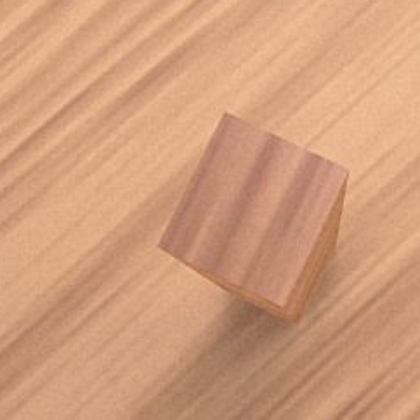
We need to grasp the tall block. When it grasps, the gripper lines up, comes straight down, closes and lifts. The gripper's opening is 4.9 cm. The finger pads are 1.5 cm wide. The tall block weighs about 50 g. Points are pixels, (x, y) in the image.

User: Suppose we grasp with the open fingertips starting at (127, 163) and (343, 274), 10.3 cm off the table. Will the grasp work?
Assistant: Yes.
